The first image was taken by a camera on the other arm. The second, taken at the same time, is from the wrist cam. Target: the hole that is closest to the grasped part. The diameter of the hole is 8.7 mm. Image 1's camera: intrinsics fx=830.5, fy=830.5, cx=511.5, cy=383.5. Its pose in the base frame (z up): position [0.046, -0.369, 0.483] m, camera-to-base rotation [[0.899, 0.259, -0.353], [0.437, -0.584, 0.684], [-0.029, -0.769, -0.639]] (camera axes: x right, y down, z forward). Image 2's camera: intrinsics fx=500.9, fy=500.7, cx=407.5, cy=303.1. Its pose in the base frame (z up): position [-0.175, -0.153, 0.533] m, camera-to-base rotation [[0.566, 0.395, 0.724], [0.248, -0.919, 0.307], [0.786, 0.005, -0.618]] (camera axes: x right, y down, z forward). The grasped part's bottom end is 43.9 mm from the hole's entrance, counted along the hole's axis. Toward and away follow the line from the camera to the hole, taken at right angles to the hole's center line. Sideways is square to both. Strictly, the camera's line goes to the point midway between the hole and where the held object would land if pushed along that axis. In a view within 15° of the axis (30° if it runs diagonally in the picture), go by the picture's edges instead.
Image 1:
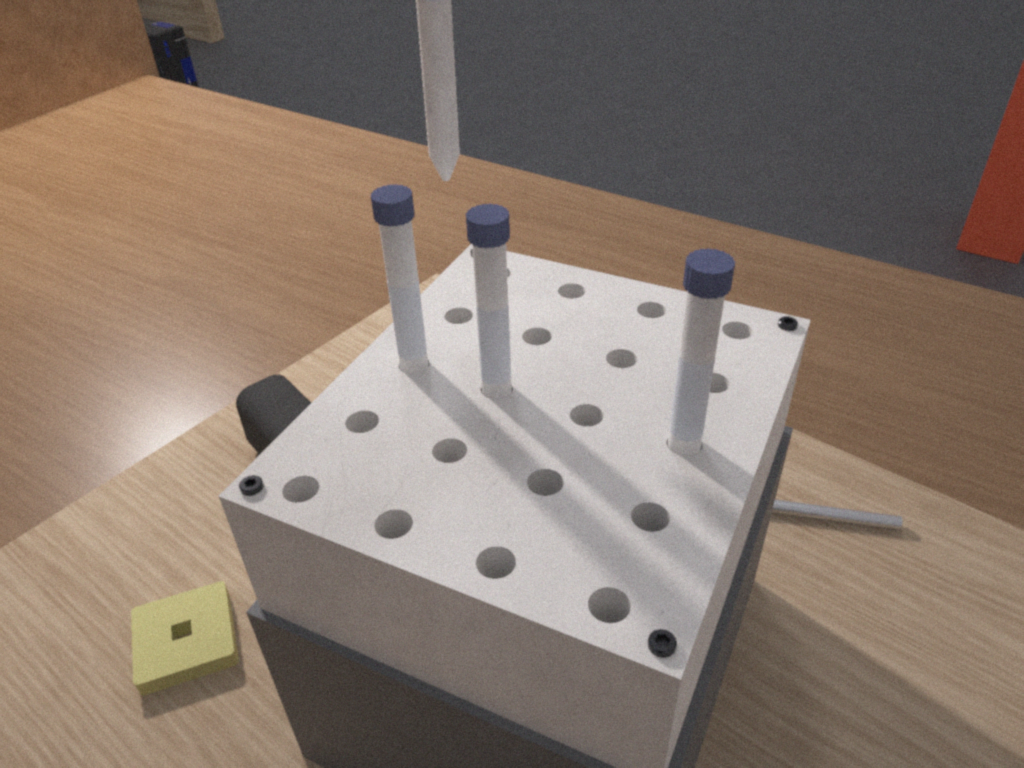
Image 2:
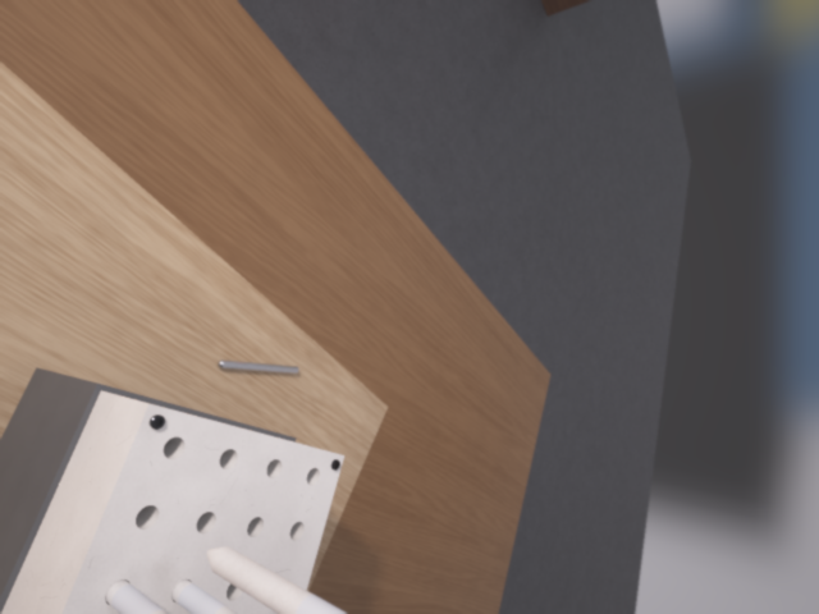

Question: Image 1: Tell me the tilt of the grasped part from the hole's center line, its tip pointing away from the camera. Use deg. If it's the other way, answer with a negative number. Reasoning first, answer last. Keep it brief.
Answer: If it were straight, the grasped part would be seen about 64° from end-on
It's seen about 62° from end-on
Its tail end leans 64 - 62 = 2° closer to the camera, so its tip points farther from the camera
So: 2
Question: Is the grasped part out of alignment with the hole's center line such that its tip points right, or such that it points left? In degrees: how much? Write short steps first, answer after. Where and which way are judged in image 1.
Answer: Tip at [446, 179]
30 mm back along its center line: [438, 67]
If it were straight, that would be at [436, 65]
The difference has a component of 1.9 px right
At about 4.11 px/mm, that's 1.9 / 4.11 = 0.5 mm
Its tail end leans asin(0.5 / 30) = 1° that way, so its tip points left
So: Left, 1°
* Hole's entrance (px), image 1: [458, 315]
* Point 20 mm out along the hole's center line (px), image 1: [453, 258]
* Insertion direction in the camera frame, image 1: [0.03, 0.77, 0.64]
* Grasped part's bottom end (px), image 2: [209, 552]
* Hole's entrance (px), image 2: [147, 517]
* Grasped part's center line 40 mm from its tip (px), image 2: [291, 601]
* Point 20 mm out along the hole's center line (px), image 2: [173, 532]
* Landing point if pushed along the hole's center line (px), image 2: [146, 515]
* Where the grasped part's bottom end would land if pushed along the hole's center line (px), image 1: [457, 314]
